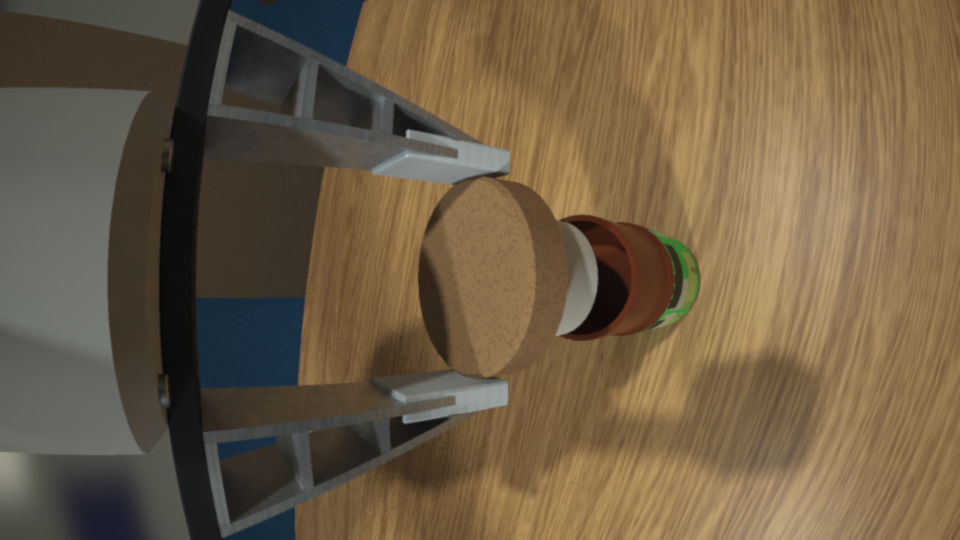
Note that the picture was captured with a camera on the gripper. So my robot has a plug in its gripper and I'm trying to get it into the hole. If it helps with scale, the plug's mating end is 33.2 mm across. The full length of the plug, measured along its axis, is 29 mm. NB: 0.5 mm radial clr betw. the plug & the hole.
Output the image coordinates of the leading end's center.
(553, 277)
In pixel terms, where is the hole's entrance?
(577, 277)
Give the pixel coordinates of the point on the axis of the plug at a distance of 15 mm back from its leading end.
(510, 277)
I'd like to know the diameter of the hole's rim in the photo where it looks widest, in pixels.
114
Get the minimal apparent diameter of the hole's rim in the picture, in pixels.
101
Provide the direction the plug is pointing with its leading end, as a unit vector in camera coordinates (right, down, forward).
[0.81, 0.02, 0.58]
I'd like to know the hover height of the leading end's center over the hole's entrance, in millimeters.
15.0
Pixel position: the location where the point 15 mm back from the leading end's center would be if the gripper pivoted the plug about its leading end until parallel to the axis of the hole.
(522, 276)
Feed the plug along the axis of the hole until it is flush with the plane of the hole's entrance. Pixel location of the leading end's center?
(579, 278)
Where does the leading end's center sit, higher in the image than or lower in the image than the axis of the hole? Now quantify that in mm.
0.3 mm lower
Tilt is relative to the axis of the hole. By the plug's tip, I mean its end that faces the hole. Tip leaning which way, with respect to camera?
Toward the camera.
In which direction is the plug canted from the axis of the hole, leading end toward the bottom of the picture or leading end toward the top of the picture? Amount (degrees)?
1.0° up
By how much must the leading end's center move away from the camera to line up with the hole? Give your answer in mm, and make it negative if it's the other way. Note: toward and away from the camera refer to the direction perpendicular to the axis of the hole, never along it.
0.5
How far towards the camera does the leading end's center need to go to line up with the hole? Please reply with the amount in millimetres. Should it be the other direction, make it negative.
-0.5
